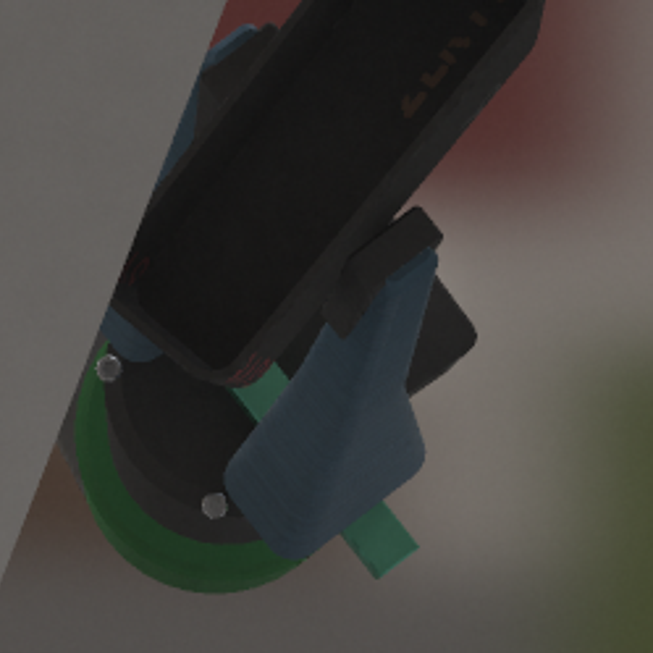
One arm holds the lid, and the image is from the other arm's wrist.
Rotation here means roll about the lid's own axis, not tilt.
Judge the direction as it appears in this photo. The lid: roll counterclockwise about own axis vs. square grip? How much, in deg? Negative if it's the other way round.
12

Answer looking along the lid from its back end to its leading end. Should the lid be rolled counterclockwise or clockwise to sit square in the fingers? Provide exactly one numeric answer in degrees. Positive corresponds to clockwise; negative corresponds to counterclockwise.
-12

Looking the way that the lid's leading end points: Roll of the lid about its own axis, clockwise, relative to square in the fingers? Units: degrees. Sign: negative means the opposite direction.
12
